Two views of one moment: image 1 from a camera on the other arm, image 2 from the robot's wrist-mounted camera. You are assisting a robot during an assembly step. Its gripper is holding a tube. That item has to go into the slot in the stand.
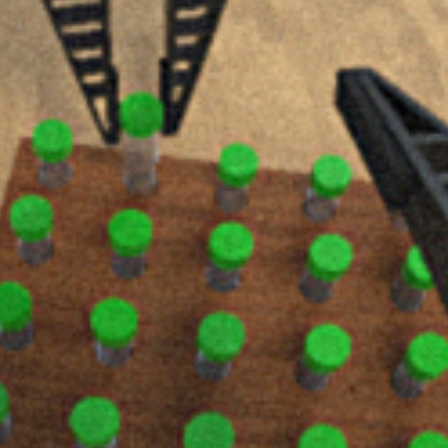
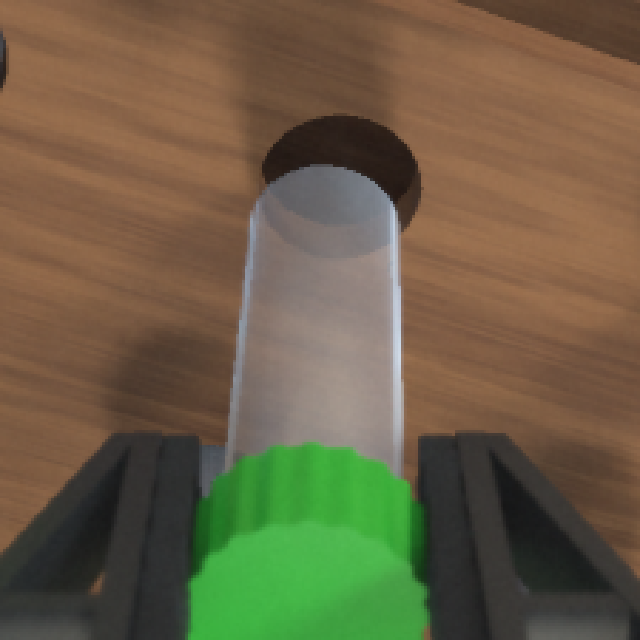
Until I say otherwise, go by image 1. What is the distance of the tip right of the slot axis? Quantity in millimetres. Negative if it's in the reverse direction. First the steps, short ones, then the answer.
Tip at [140, 181], slot at [142, 186]
Gap along the axis ≈ 4.5 mm
Pushed straight in, it lands at [139, 188]
Its miss has a component of 2.7 px left
Scale that way ≈ 2.76 px/mm
Offset = 2.7 / 2.76 = 1.0 mm
Answer: -1.0

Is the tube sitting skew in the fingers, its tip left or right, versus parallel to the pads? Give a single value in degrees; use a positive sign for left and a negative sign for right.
-2

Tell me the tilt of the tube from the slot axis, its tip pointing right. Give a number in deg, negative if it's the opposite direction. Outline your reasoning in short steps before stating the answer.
Tip at [140, 181]
30 mm back along its center line: [140, 132]
If it were straight, that would be at [142, 130]
The difference has a component of 2.2 px left
At about 3.04 px/mm, that's 2.2 / 3.04 = 0.7 mm
Its back end leans asin(0.7 / 30) = 1° that way, so its tip points right
Answer: 1

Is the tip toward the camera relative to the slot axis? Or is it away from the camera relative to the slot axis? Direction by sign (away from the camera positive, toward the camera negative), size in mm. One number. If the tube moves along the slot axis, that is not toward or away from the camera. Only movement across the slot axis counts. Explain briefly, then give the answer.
Image 1: tip at [140, 181], slot at [142, 186]
Image 2: tip at [324, 224], slot at [339, 188]
Let g be the gap along the axis, d the offset away from image 1's camera, and s the offset to the right in image 1
s ≈ -1.0 mm
In image 1 it looks 1.8 mm out along the axis: 0.56 g + 0.83 d = 1.8
In image 2 it looks 2.6 mm out along the axis: 0.48 g - 0.84 d + 0.25 s = 2.6
Solving: g = 4.5 mm, d = -0.8 mm
Answer: -0.8

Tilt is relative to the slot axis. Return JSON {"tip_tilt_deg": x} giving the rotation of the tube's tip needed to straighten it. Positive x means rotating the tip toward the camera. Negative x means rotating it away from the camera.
{"tip_tilt_deg": 2}

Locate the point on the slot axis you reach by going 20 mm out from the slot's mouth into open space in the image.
[144, 154]

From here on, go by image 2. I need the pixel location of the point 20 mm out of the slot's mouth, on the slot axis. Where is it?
[343, 332]

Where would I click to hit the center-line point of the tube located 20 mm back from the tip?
[317, 381]

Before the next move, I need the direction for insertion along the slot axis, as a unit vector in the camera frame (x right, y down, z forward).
[0.00, -0.58, 0.81]

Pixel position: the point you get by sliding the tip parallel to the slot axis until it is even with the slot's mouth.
[324, 194]

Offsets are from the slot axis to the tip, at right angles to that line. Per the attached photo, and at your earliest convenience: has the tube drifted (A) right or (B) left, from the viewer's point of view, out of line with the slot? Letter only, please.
B

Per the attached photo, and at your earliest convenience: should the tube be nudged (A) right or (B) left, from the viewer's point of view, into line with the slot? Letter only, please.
A
